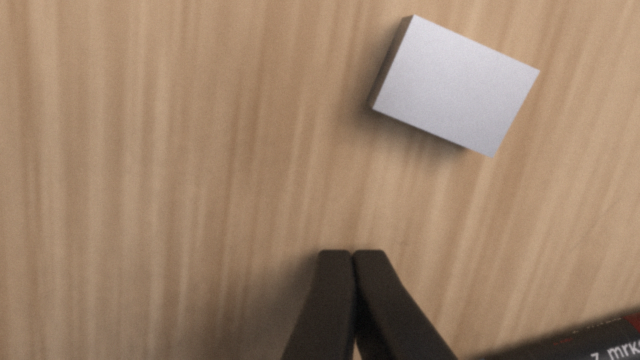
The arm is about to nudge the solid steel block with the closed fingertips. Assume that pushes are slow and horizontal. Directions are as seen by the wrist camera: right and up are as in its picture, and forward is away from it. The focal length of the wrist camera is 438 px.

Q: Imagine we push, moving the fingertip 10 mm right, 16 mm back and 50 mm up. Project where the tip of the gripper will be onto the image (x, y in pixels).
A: (395, 98)

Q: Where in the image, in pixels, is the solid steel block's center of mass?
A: (446, 86)

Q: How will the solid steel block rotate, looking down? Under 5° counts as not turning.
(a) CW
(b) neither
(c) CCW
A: a

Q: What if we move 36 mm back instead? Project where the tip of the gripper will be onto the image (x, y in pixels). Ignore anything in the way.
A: (363, 320)

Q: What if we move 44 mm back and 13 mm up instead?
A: (369, 264)

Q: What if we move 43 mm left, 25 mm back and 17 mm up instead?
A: (175, 233)
